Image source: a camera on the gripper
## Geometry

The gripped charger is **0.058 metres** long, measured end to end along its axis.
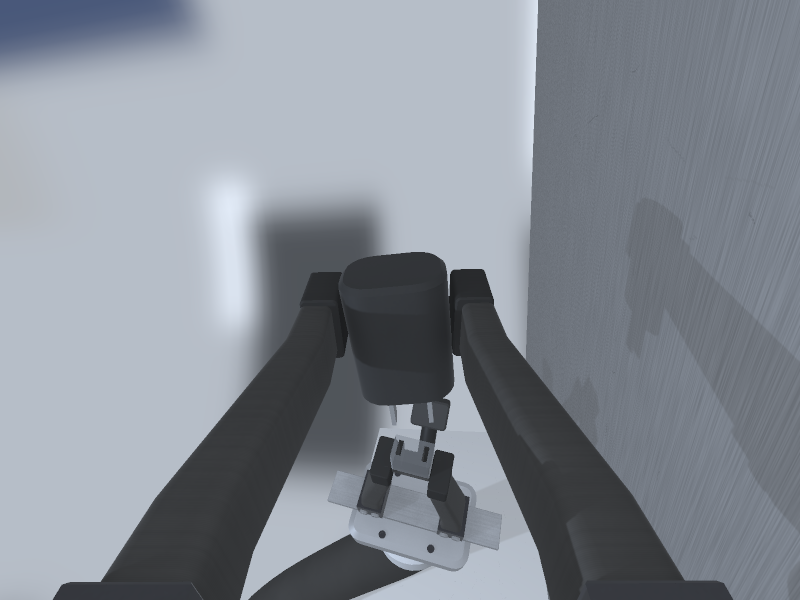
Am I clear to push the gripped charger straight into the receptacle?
No. Tilt the gripped charger's tail end 5° to the right and 22° toward the viewer, pivoting on its tip. Turn it 16° clockwise, as seen from its tail end. Move the gripped charger 8.7 mm away from the viewer. Then push it straight in.
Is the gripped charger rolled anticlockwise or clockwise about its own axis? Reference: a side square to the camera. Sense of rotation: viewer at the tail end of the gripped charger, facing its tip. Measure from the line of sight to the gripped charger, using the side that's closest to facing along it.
clockwise
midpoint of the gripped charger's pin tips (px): (412, 417)
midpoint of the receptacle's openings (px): (412, 450)
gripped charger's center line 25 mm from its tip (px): (404, 361)
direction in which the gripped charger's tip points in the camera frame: [0.12, 0.86, 0.50]
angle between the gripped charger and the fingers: 94°
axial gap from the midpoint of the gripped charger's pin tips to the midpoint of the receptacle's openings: 61.5 mm
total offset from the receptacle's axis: 8.7 mm
